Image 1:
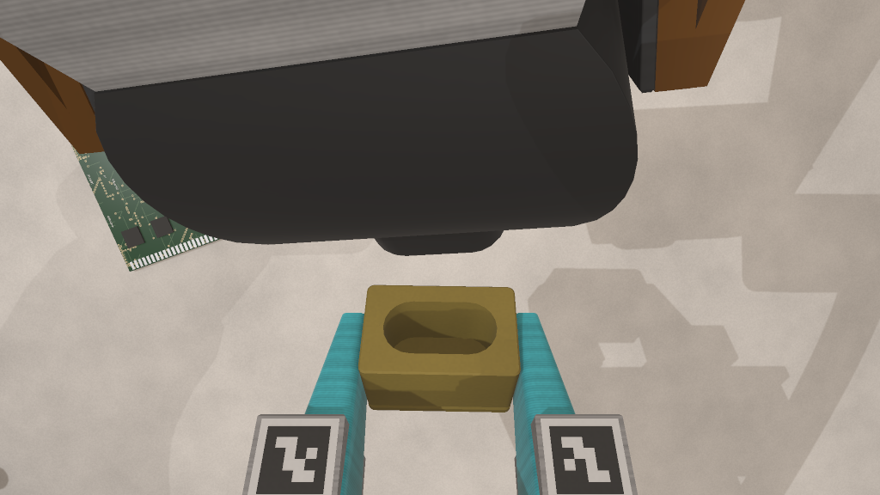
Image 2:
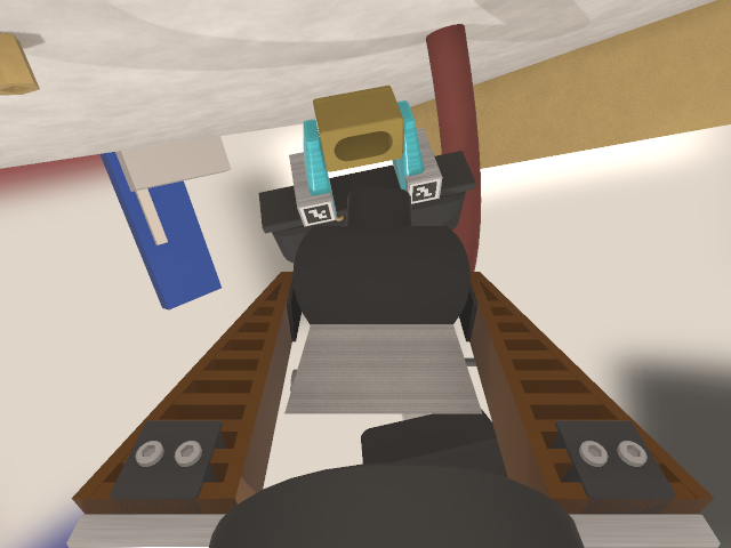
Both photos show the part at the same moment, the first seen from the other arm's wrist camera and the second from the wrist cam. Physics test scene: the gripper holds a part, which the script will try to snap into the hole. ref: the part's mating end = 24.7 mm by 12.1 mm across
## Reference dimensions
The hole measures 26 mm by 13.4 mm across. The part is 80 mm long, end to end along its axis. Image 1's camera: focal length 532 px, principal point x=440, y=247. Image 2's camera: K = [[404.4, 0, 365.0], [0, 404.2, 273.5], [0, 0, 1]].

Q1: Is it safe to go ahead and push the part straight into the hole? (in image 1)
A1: No. Swing the part's back end 12 degrees right and 12 degrees away from the camera, pivoting on its tip. Roll it 2 degrees counterclockwise, as seen from its back end. Move the part 3.4 mm towards the camera. Then slide it straight in.
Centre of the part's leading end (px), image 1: x=440, y=225
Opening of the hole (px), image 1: x=440, y=326
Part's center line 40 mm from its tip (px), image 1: x=369, y=71
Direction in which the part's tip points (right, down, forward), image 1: [0.21, 0.42, 0.88]
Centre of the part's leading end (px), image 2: x=379, y=196
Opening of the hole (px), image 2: x=363, y=146
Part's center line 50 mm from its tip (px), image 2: x=380, y=323
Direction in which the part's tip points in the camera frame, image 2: [0.00, -0.95, 0.32]
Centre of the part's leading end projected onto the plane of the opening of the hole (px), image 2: x=362, y=140
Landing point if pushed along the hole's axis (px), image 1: x=439, y=314
